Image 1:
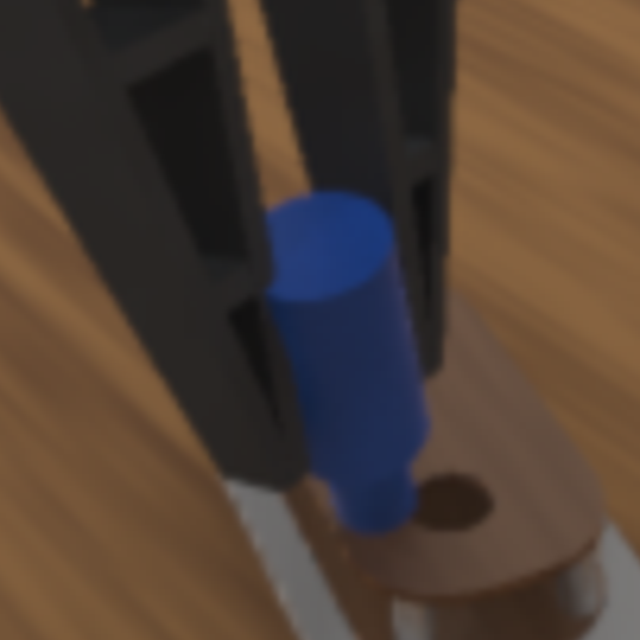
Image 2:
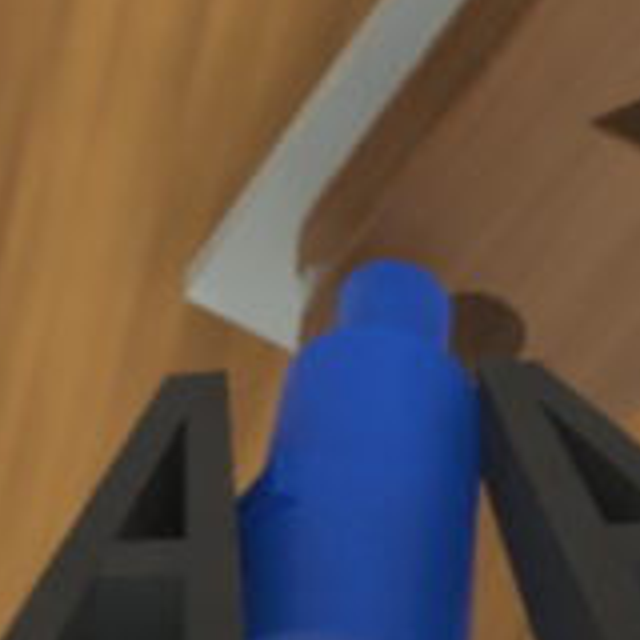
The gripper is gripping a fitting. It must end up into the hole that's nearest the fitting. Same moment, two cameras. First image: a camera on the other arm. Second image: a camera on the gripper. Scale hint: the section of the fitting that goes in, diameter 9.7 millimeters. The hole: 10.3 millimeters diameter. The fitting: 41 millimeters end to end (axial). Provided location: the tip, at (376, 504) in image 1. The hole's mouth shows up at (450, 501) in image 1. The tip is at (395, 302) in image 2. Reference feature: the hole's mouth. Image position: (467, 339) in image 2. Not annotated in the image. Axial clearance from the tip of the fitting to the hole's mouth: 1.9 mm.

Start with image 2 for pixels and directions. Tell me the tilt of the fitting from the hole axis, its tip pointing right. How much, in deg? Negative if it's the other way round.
+10
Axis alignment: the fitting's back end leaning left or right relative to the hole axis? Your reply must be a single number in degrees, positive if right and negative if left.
-10
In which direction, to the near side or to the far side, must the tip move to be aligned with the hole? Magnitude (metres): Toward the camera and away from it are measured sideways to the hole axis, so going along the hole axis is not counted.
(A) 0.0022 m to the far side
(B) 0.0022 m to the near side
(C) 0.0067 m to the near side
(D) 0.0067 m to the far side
D
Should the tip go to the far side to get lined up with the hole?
Yes
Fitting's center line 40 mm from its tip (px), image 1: (316, 254)
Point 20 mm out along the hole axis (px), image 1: (442, 367)
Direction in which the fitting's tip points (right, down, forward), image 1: [0.16, 0.76, 0.63]
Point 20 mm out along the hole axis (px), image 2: (500, 509)
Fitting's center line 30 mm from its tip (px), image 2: (356, 577)
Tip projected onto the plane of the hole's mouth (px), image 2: (393, 288)
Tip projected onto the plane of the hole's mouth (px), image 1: (377, 516)
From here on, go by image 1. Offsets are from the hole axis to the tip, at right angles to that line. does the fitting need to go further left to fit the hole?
no
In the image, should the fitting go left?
No
